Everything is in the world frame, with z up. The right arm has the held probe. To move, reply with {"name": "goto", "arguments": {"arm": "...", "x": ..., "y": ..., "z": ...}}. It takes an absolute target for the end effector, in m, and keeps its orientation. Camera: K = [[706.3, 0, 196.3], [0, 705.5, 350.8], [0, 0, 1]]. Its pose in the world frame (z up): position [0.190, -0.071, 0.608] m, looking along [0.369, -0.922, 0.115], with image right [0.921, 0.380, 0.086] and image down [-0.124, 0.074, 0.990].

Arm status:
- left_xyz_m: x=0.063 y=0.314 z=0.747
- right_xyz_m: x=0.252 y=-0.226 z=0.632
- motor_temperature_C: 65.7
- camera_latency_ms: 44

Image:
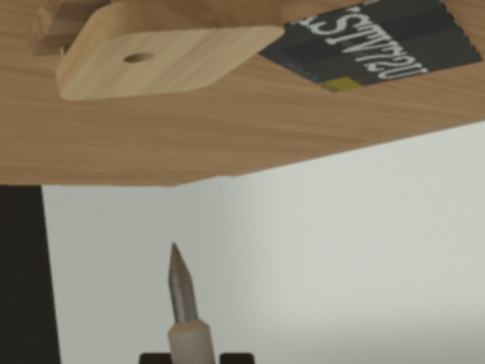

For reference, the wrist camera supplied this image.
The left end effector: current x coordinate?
0.063 m
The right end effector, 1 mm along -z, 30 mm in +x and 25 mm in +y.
{"name": "goto", "arguments": {"arm": "right", "x": 0.282, "y": -0.201, "z": 0.631}}
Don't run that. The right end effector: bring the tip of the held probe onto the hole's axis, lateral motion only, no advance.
{"name": "goto", "arguments": {"arm": "right", "x": 0.253, "y": -0.230, "z": 0.632}}
